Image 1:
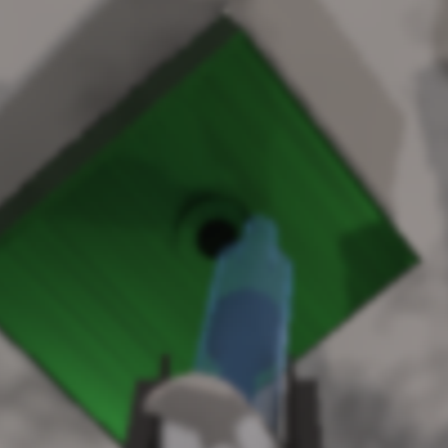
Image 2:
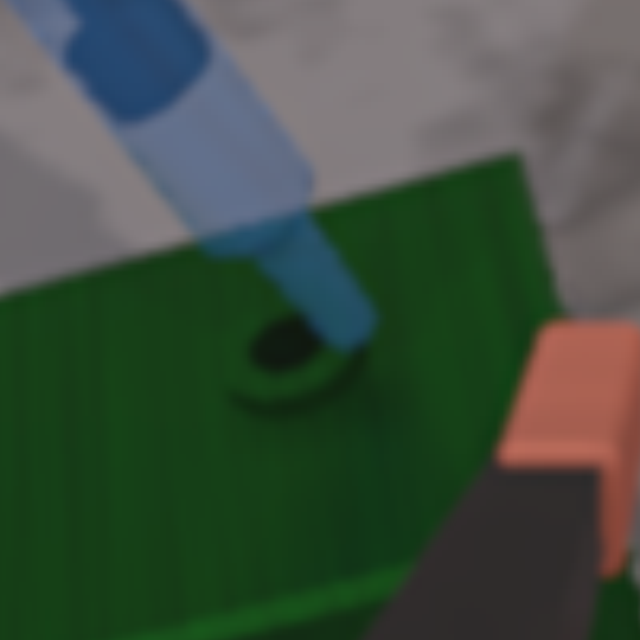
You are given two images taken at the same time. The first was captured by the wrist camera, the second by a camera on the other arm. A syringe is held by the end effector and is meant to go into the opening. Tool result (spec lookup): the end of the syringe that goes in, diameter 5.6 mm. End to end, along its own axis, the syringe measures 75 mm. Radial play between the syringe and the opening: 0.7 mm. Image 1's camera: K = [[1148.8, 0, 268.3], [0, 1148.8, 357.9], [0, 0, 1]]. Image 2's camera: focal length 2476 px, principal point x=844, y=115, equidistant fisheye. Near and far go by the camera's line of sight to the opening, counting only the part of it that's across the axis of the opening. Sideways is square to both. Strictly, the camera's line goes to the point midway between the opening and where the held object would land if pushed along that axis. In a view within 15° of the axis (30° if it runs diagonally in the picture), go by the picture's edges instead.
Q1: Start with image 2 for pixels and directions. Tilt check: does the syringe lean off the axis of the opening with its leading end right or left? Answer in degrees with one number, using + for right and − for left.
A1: 15

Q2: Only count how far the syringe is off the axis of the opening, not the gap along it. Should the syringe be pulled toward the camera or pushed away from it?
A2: pushed

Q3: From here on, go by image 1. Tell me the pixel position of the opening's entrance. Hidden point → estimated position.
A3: x=217, y=239

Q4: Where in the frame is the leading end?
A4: x=260, y=230

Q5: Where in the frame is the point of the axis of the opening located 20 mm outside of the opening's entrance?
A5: x=240, y=283

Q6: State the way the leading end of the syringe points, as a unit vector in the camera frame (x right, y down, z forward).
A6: [0.06, -0.51, 0.86]

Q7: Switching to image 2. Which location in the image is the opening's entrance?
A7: x=287, y=343

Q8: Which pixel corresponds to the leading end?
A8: x=353, y=327

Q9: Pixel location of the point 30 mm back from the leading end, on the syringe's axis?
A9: x=152, y=71

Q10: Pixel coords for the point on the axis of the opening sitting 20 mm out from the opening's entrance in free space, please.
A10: x=217, y=166

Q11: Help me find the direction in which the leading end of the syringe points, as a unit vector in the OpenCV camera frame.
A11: [0.40, 0.70, 0.59]

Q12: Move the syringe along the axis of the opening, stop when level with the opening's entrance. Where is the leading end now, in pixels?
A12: x=359, y=345

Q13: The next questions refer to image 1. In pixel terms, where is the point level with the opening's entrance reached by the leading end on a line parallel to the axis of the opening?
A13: x=258, y=226
